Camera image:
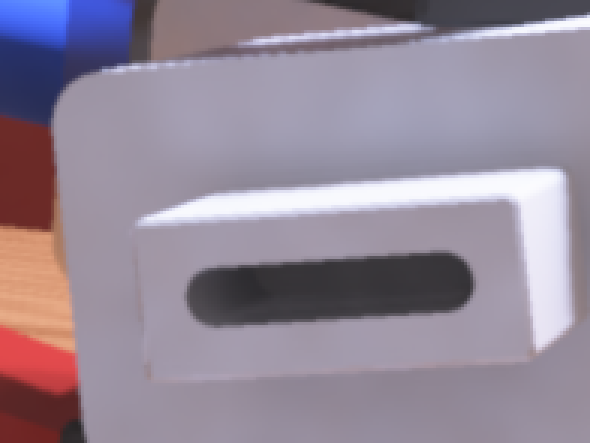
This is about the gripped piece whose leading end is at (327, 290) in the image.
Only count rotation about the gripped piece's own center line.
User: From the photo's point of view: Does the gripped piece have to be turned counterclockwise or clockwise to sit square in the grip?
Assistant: Clockwise
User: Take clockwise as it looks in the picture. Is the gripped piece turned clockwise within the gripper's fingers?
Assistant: No
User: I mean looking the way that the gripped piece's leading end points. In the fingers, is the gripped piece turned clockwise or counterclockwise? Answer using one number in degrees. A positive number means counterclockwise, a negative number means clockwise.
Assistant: -15
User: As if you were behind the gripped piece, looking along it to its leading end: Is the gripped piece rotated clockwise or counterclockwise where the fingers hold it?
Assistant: Clockwise
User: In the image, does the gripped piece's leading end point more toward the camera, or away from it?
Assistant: Toward
